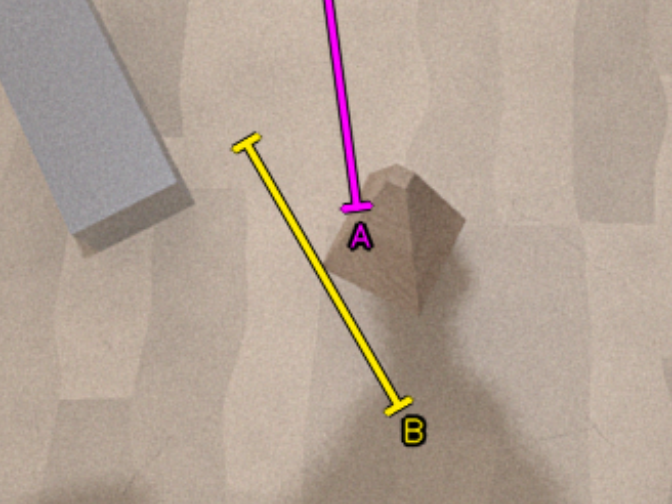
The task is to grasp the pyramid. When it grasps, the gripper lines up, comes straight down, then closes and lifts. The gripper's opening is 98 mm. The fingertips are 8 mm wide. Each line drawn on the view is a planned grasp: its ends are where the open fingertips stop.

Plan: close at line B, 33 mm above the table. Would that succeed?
No.
